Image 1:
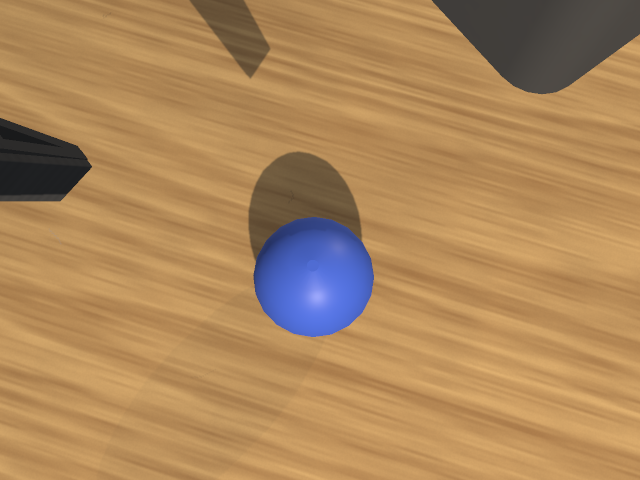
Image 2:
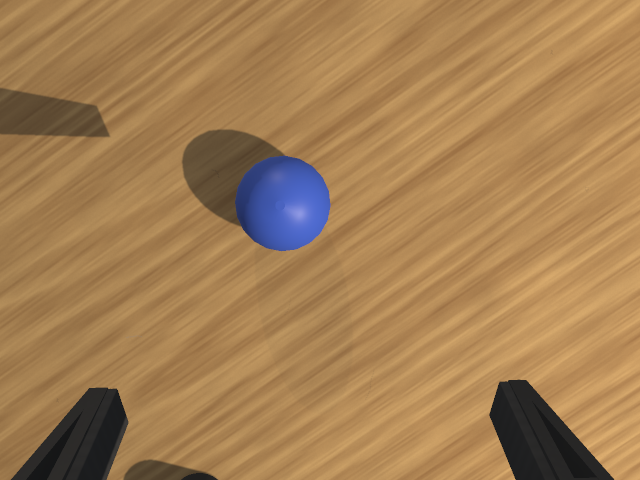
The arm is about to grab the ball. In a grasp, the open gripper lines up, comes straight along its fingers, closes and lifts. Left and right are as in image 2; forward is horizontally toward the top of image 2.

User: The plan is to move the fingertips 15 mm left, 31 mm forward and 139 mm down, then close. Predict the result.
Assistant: It's held firmly, and lifts cleanly.

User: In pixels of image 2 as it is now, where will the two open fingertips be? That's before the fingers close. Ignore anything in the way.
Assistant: (199, 226) and (363, 224)

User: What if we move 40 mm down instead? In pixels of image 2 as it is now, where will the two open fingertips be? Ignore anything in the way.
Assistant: (174, 345) and (442, 341)

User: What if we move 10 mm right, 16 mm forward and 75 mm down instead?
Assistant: (225, 276) and (443, 273)

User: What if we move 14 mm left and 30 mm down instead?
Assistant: (118, 358) and (408, 353)
